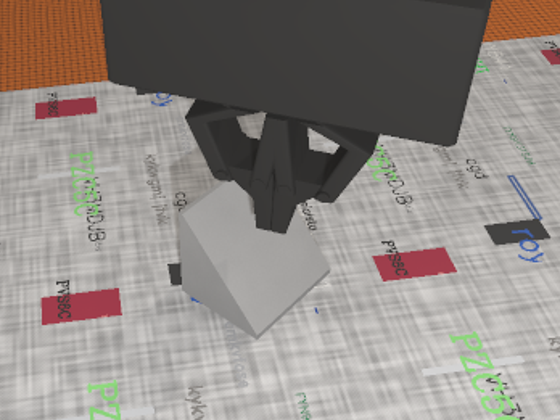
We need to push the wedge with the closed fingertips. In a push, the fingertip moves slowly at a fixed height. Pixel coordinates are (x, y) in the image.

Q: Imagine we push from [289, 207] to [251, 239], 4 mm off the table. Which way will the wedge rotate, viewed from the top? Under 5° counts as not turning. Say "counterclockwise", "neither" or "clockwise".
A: counterclockwise
